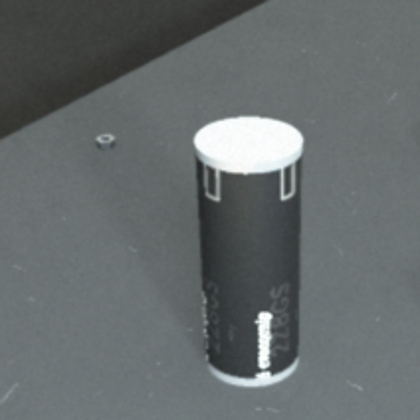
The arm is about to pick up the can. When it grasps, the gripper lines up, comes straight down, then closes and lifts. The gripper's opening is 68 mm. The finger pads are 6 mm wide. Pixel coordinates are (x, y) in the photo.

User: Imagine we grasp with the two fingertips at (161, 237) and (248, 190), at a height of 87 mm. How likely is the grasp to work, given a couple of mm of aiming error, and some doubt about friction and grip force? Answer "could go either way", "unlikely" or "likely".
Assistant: could go either way
